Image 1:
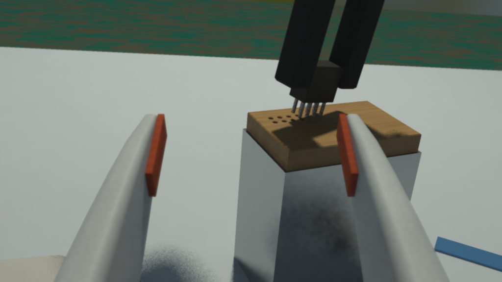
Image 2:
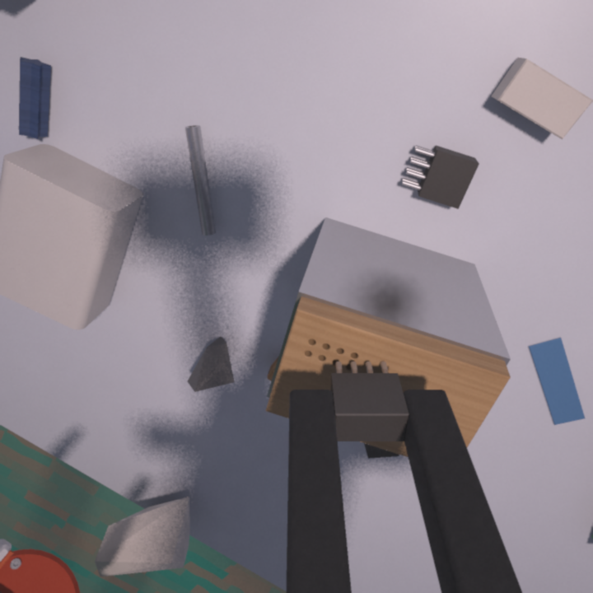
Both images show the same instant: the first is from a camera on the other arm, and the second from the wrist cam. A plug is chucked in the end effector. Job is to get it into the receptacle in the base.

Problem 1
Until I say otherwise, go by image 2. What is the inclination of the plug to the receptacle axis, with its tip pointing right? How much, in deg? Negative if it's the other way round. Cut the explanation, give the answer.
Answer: -10
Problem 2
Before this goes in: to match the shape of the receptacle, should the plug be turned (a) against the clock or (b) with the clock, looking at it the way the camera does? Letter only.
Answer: b
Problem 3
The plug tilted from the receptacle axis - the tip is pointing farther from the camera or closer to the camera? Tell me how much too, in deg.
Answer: closer, 3°
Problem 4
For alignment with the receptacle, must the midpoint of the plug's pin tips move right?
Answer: no
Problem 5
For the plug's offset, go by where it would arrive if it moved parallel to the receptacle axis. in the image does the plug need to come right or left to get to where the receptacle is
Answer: left
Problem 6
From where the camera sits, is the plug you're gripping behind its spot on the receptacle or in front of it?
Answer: Behind
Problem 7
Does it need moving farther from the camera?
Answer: No.
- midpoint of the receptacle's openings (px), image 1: (286, 118)
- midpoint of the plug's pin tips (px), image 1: (306, 114)
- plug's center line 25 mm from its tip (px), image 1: (320, 67)
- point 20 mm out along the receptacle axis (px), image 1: (290, 81)
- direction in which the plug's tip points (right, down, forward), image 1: [-0.23, 0.90, 0.36]
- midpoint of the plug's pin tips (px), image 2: (360, 369)
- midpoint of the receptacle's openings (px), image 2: (330, 355)
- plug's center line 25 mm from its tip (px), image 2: (369, 422)
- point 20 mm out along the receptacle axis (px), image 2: (324, 391)
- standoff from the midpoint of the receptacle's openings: 2 mm
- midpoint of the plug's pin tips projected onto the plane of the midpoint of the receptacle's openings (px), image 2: (360, 366)
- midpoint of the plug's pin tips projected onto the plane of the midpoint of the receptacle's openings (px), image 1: (306, 117)
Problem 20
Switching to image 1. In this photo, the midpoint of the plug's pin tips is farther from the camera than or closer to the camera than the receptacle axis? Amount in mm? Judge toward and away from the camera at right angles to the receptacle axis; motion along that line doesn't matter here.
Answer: farther, 5 mm
